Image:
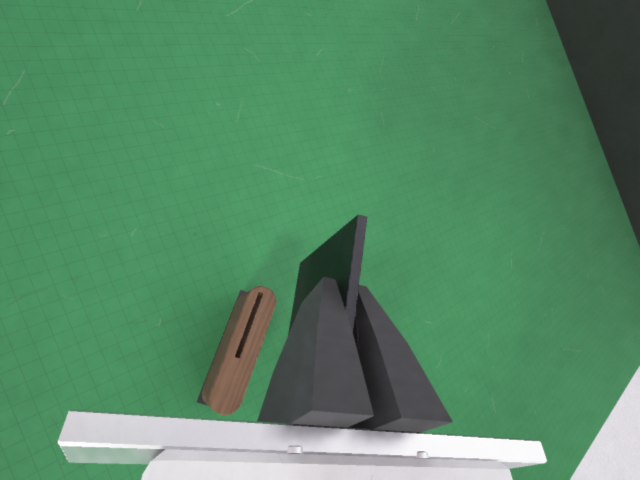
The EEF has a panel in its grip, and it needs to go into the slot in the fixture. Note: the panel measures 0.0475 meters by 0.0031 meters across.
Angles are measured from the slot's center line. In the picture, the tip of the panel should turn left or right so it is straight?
left

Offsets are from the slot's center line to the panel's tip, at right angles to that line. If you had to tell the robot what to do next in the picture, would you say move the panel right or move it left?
I'd say move it left.

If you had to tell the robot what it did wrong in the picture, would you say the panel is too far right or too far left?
I'd say it's too far right.

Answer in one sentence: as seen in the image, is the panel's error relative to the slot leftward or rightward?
Its error is rightward.

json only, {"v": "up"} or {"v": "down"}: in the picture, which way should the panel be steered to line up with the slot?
{"v": "down"}

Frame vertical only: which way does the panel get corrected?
Toward the bottom

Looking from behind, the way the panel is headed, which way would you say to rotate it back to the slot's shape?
Clockwise.

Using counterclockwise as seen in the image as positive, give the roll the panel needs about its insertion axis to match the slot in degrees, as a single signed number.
-10

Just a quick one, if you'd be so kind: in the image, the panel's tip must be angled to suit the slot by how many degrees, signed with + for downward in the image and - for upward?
+4°

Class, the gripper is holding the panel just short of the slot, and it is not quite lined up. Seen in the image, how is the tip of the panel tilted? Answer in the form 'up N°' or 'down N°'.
up 4°
